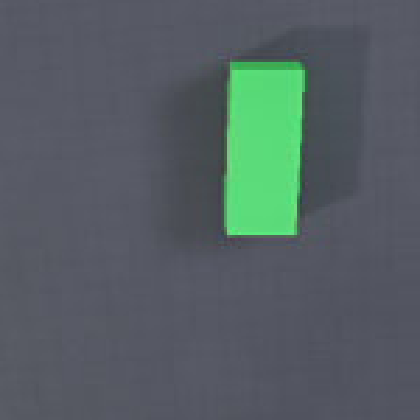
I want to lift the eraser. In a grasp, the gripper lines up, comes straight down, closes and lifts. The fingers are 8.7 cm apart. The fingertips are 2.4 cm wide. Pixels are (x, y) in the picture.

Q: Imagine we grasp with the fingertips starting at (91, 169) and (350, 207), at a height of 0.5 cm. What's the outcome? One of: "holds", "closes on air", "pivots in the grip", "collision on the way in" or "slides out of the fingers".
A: holds
